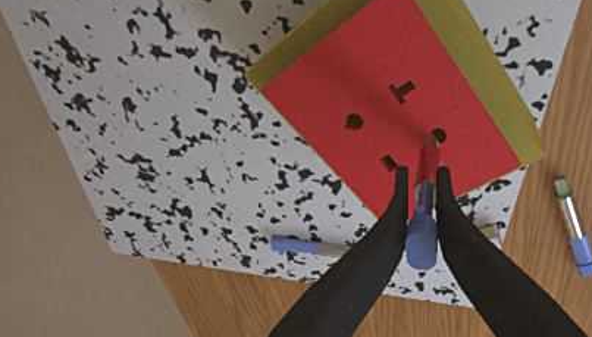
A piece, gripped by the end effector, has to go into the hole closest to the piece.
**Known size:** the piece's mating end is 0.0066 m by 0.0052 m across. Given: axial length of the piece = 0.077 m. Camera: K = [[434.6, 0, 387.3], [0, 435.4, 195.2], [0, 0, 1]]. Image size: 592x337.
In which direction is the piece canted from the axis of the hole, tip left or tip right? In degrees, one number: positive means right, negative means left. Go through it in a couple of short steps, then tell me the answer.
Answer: Tip at (431, 144)
50 mm back along its center line: (425, 202)
If it were straight, that would be at (422, 222)
The difference has a component of 1.4 px right
At about 3.04 px/mm, that's 1.4 / 3.04 = 0.5 mm
Its rear end leans asin(0.5 / 50) = 1° that way, so its tip points left
Answer: -1
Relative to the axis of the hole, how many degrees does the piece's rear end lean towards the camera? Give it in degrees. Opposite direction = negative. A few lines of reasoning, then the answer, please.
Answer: If it were straight, the piece would be seen about 31° from end-on
It's seen about 22° from end-on
Its rear end leans 31 - 22 = 9° towards the camera, so its tip points away from the camera
Answer: 9
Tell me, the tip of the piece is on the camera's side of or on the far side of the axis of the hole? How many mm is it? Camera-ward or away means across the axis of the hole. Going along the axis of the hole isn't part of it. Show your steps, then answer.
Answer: Tip at (431, 144), hole at (437, 136)
Gap along the axis ≈ 0.7 mm
Pushed straight in, it lands at (431, 143)
Its miss has a component of 8.4 px away from the camera
Scale that way ≈ 2.06 px/mm
Offset = 8.4 / 2.06 = 4.1 mm
Answer: far side, 4.1 mm
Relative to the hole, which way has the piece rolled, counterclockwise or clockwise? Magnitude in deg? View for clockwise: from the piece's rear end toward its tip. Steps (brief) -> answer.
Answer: Across its tip, its midline runs from (424, 145) to (437, 144)
Matched to the hole, that would run from (425, 147) to (436, 141)
So it's rolled about 29° clockwise
Answer: clockwise, 29 degrees
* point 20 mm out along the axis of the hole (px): (435, 162)
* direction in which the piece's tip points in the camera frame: [0.12, -0.48, 0.87]
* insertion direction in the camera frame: [0.14, -0.61, 0.78]
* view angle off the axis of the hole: 30 degrees
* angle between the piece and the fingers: 4 degrees
